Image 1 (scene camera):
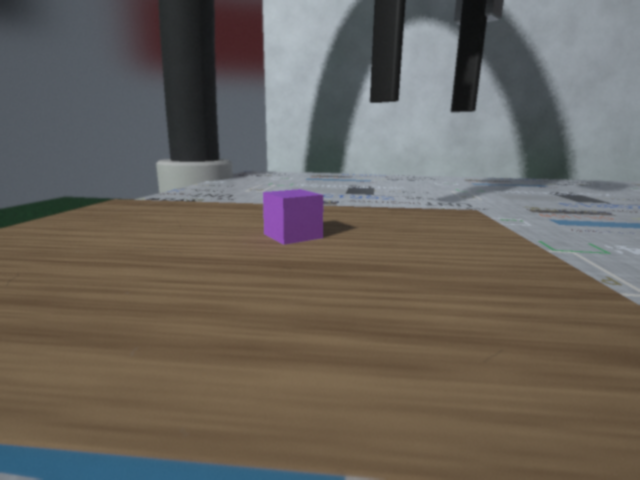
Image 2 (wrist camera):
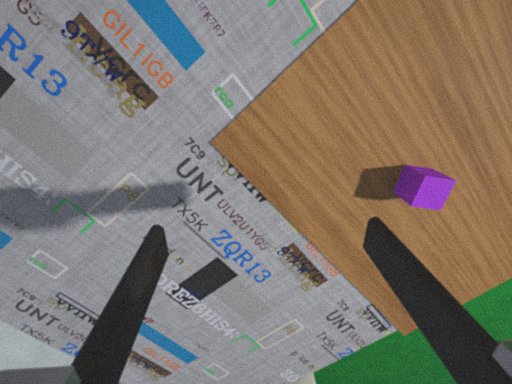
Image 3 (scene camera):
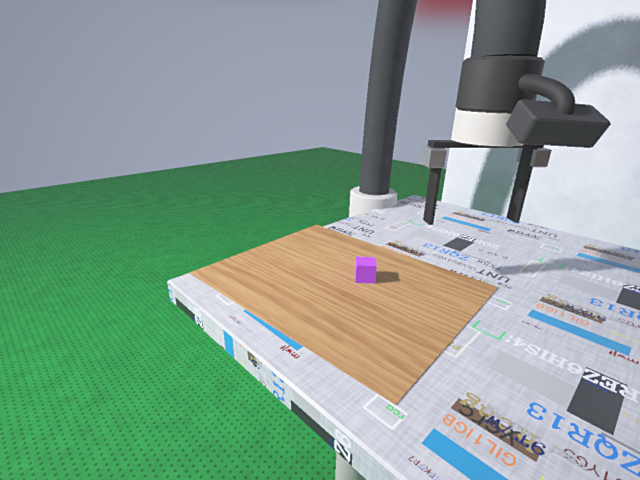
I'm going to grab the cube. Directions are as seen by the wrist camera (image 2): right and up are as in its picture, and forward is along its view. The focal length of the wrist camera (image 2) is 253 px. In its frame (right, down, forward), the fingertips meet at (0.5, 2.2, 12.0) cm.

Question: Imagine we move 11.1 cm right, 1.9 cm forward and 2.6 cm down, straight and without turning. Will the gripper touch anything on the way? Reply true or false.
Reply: false

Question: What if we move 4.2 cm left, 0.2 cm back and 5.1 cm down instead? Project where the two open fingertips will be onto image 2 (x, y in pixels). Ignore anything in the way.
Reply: (73, 353) and (276, 341)

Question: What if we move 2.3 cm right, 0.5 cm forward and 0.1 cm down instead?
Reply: (218, 241) and (406, 233)

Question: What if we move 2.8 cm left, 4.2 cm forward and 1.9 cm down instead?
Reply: (146, 258) and (294, 252)

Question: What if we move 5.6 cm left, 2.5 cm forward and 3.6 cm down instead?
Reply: (83, 296) and (249, 288)

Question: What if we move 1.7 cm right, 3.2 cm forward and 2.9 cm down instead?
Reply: (214, 279) and (369, 272)

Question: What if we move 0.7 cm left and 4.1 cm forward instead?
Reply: (177, 228) and (325, 223)
